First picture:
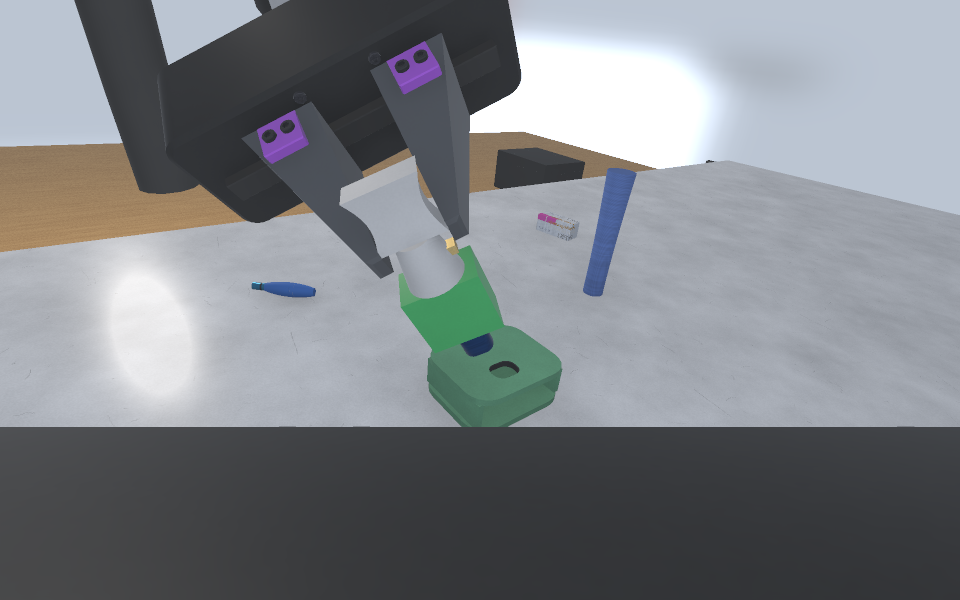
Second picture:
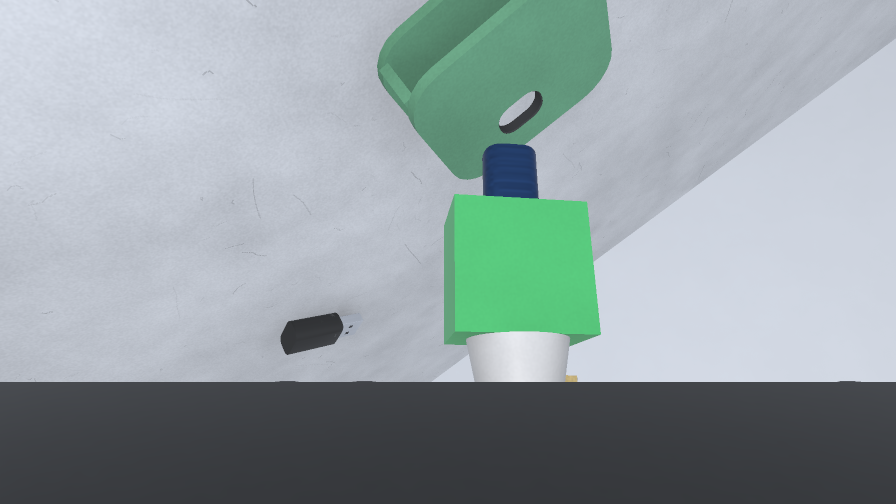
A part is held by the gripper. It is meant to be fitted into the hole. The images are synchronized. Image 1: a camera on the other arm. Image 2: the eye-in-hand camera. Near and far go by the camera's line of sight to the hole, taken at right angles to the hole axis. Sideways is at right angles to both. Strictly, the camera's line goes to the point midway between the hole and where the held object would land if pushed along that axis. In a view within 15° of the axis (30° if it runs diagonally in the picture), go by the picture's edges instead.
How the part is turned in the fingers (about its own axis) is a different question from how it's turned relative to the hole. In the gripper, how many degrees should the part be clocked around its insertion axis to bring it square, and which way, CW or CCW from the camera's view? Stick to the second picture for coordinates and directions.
7.4° CCW
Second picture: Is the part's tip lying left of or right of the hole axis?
Left
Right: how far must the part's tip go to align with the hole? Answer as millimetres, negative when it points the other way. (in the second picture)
9.8
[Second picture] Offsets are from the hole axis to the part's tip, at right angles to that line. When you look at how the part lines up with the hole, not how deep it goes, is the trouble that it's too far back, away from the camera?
No
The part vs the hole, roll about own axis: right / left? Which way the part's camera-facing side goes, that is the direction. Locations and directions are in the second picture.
Right
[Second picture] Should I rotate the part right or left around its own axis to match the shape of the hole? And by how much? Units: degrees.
Left, 29.8°
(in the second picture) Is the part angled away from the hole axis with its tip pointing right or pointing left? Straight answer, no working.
Right
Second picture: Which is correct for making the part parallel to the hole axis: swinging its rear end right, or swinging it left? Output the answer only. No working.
Right
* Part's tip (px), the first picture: (479, 346)
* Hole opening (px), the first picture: (504, 369)
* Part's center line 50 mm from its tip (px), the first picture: (436, 275)
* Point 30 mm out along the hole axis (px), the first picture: (512, 317)
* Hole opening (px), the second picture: (520, 112)
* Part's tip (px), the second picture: (508, 153)
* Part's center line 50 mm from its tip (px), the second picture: (517, 339)
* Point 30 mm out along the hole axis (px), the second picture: (584, 182)
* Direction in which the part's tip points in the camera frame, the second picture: [0.00, -0.94, 0.33]
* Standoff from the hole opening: 12.9 mm
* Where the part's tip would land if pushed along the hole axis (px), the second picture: (483, 123)
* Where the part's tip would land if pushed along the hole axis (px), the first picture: (477, 368)
